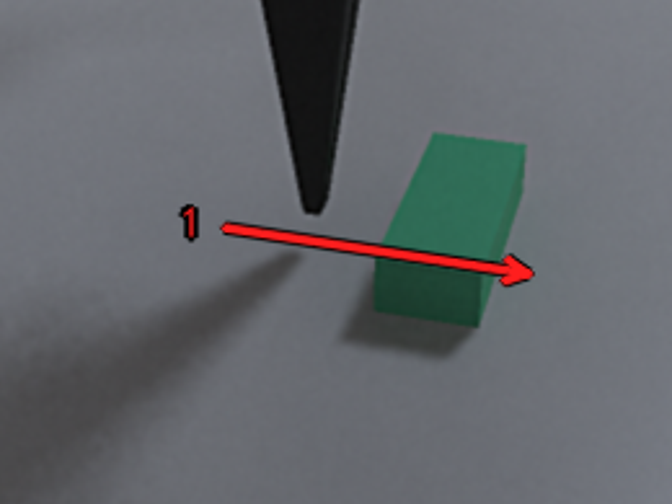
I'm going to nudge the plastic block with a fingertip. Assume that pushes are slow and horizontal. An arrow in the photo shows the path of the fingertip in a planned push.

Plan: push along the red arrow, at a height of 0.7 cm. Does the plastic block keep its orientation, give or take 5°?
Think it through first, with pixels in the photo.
The push goes from (226, 228) to (527, 273).
In the photo, it goes mostly right.
The center of mass is at (454, 223).
The push's line passes below the center of mass.
Pushing right, below the center of mass, turns it counterclockwise.
Answer: No
